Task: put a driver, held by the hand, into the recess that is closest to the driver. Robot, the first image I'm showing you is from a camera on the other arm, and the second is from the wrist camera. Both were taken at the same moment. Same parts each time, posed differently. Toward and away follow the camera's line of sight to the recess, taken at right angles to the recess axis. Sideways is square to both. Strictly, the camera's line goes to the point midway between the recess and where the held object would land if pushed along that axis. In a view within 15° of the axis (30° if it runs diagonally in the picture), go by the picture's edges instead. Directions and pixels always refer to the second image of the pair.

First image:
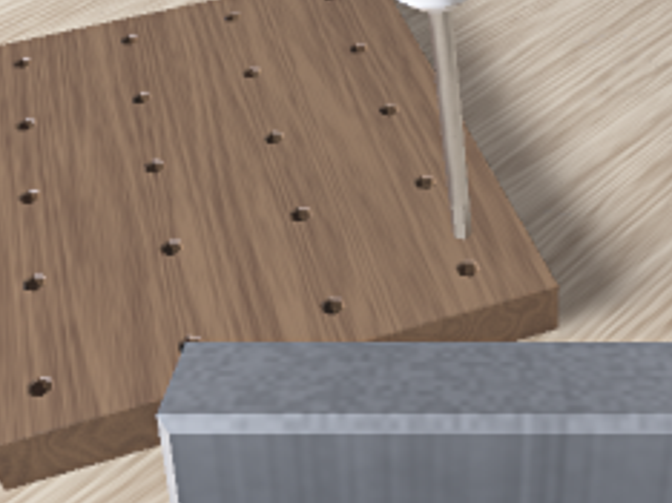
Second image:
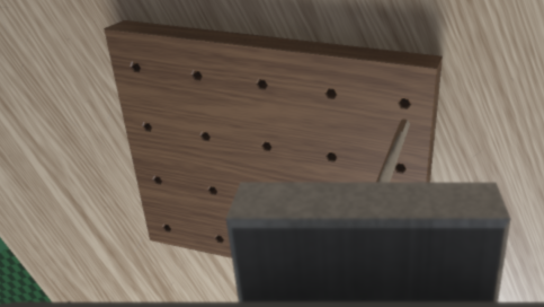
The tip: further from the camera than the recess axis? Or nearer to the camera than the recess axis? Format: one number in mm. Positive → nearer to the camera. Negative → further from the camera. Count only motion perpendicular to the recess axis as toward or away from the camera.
-0.6
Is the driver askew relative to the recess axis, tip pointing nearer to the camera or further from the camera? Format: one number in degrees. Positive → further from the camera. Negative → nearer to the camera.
-2
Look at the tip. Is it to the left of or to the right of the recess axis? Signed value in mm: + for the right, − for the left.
+3.4
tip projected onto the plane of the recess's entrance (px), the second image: (411, 108)

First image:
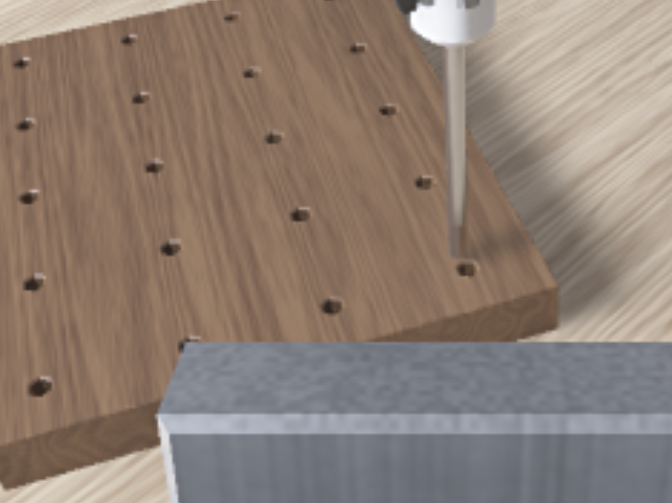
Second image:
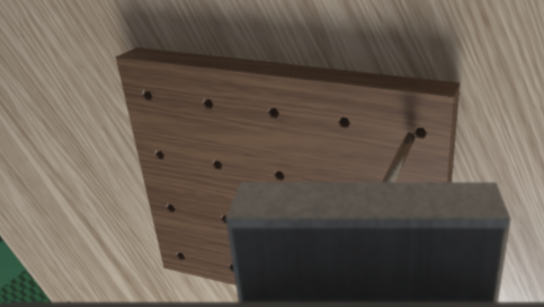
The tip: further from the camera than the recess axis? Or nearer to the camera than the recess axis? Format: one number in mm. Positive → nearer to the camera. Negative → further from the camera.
-2.3
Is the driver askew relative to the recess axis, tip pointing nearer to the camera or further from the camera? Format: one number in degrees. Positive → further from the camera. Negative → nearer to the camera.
+2
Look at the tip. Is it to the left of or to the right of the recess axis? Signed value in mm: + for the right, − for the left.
-2.8
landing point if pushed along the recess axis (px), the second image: (411, 134)

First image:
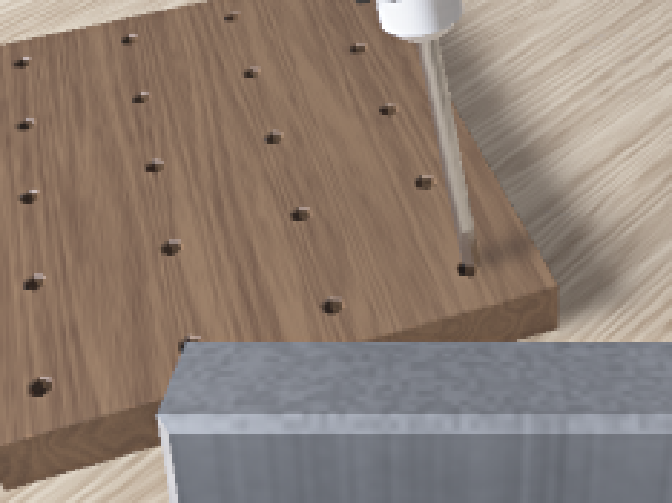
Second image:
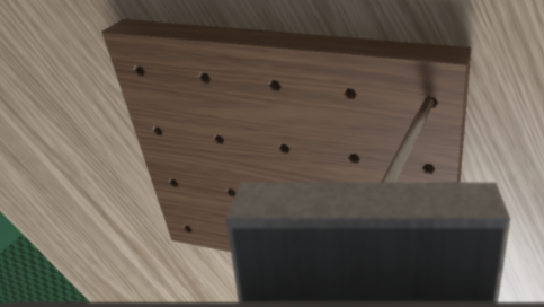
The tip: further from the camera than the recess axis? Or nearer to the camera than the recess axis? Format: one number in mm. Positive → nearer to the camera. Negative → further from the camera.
+0.9
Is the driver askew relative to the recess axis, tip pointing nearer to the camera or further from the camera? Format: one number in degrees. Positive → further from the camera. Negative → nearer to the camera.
-6
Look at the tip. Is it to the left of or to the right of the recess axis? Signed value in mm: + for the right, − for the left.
-0.9
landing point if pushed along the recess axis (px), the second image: (429, 99)

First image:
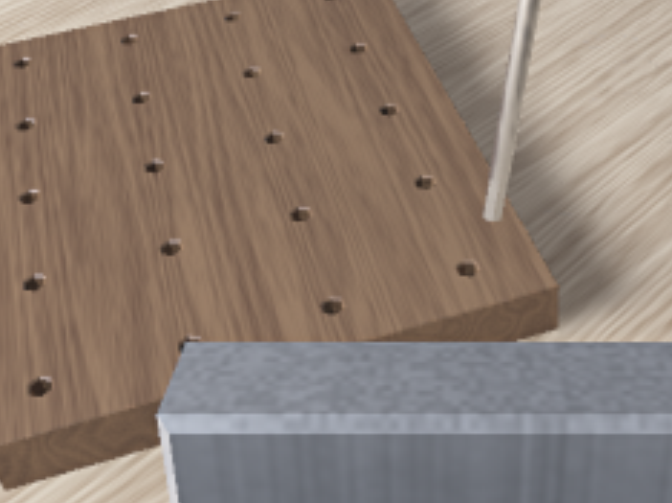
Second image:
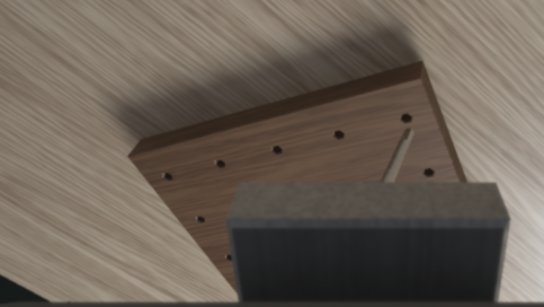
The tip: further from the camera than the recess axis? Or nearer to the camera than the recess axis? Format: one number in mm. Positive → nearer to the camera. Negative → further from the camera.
+5.9
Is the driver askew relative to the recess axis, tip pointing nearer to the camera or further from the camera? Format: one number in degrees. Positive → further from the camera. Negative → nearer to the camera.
+9
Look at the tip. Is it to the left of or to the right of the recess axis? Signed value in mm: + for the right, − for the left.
+1.9
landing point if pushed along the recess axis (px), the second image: (412, 107)

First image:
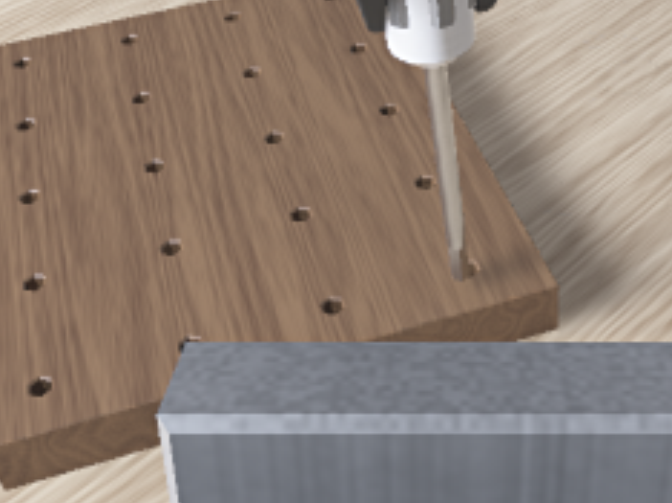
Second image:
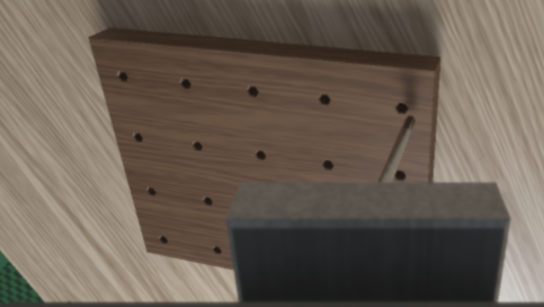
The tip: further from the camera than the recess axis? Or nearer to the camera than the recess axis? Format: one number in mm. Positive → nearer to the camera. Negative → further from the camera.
-1.4
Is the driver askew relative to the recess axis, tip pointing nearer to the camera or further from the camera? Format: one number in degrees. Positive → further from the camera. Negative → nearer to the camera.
-2
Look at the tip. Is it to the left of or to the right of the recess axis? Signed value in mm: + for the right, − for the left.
+4.9
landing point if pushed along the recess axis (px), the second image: (411, 116)

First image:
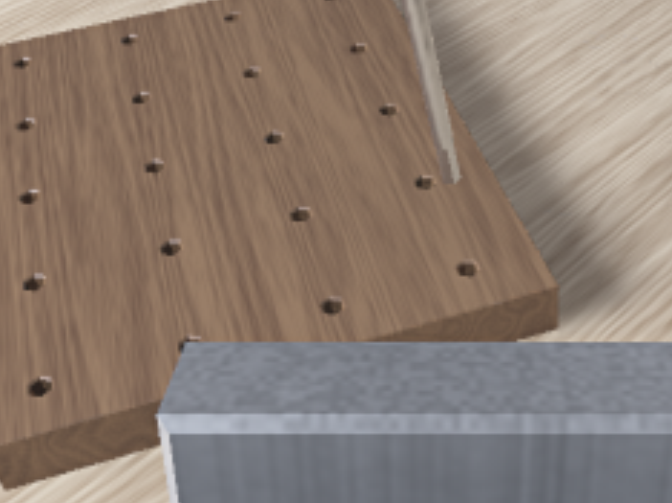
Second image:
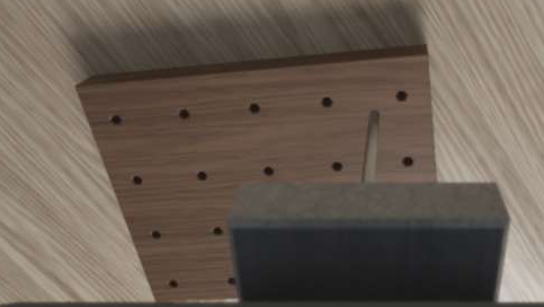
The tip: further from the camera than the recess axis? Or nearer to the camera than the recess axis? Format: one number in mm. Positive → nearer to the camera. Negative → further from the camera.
-1.2
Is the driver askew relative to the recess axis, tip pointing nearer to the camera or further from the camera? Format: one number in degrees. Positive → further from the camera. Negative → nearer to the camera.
-6
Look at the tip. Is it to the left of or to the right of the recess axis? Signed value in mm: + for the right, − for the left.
-10.1
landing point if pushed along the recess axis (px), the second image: (377, 96)
